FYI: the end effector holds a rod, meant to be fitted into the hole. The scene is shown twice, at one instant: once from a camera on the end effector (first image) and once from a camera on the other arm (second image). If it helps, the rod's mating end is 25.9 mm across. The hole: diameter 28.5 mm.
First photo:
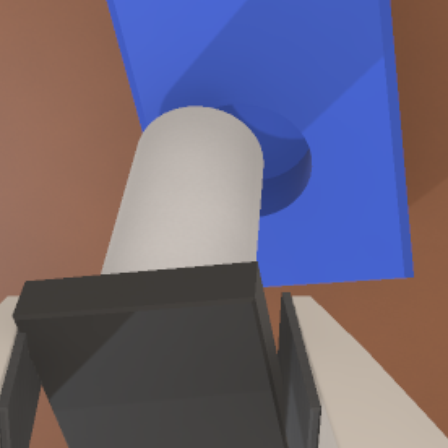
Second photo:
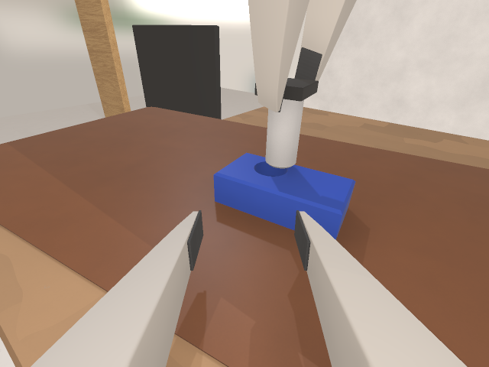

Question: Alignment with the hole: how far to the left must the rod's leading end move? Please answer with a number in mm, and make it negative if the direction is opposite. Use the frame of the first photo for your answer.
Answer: -9
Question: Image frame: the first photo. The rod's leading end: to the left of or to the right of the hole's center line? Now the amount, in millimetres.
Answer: left, 9 mm
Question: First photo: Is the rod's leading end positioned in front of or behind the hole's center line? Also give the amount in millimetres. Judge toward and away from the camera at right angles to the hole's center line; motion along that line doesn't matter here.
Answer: in front, 2 mm
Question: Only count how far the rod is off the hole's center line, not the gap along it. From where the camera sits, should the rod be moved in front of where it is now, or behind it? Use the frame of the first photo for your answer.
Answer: behind
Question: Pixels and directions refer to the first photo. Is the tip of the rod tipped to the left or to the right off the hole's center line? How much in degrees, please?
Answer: left, 1°
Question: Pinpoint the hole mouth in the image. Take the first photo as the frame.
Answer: [242, 163]
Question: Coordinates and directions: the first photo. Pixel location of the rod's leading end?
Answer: [200, 156]
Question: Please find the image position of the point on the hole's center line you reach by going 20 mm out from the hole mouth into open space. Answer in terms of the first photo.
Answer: [233, 221]
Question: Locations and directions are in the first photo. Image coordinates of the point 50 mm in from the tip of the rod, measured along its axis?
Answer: [169, 327]
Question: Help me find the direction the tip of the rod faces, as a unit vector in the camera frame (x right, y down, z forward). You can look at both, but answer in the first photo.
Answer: [0.14, -0.59, 0.79]
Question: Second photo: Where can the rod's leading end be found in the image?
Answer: [280, 162]
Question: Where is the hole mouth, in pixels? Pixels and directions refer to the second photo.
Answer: [270, 168]
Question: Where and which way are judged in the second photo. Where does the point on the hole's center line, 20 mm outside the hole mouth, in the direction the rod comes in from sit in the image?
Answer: [272, 146]
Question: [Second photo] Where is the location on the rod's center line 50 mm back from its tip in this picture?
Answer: [286, 102]
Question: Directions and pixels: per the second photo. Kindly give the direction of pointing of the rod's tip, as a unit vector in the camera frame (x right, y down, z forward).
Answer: [-0.02, 0.85, 0.53]
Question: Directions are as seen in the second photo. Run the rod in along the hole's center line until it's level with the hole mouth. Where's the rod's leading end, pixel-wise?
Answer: [280, 166]
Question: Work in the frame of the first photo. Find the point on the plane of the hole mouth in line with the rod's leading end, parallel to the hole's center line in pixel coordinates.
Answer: [202, 146]
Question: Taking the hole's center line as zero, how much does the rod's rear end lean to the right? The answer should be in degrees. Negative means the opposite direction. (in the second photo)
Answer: -1
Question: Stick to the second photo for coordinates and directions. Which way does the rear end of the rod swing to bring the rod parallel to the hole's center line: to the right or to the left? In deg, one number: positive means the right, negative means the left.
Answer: 1
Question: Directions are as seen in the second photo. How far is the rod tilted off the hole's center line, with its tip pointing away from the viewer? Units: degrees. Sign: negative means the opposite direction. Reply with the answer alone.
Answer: 1
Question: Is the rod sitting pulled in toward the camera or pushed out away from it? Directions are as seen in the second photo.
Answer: Pushed out away from the camera, 5 mm.
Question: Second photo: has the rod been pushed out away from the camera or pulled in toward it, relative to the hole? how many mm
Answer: pushed out away from the camera, 5 mm
